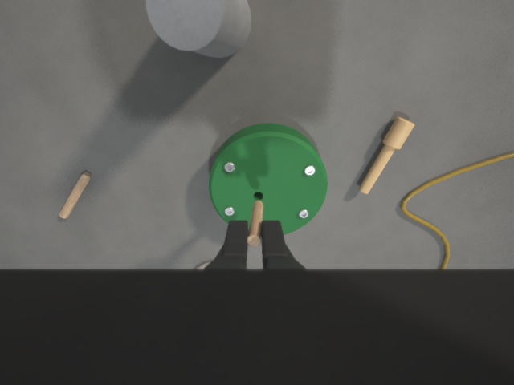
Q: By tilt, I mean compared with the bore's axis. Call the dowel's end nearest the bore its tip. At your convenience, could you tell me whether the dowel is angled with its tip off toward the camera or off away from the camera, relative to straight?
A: Away
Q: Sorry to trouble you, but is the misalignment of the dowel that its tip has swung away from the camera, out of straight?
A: Yes
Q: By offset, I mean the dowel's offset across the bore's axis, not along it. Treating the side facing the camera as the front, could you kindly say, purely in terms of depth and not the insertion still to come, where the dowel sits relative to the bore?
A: In front of it
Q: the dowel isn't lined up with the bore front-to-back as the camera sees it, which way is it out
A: forward, toward the camera
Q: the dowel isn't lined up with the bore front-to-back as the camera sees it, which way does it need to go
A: back, away from the camera
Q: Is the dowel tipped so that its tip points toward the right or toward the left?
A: Its tip points toward the right.
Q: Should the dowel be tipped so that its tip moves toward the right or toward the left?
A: Its tip should move toward the left.
